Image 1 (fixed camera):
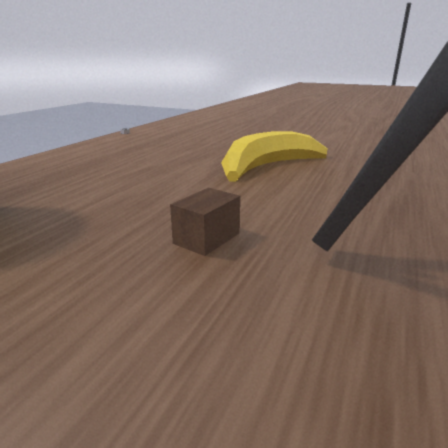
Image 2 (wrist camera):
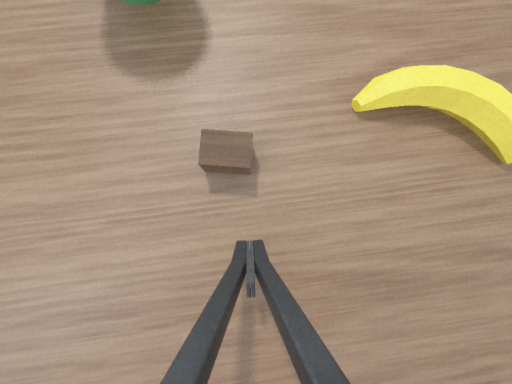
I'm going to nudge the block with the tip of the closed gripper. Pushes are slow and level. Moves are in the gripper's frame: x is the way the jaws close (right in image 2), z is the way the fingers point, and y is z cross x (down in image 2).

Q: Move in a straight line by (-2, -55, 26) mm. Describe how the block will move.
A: It slides, and turns counterclockwise by about 40° (seen from above).

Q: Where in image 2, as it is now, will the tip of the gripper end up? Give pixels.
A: (243, 148)

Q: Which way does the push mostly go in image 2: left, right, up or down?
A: up

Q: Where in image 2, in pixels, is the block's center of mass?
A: (227, 153)

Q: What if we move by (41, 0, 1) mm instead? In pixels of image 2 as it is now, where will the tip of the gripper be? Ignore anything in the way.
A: (317, 243)
